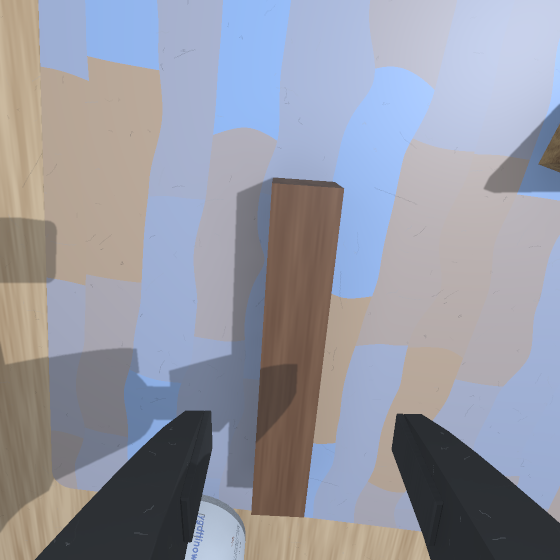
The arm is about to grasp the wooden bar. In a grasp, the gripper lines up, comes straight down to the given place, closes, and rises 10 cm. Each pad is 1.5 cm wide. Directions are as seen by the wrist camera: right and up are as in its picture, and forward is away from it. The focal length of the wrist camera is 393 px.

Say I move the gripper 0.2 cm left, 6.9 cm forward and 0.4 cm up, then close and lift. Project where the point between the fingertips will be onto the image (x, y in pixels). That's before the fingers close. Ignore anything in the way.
(290, 371)

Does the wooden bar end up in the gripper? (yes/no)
yes
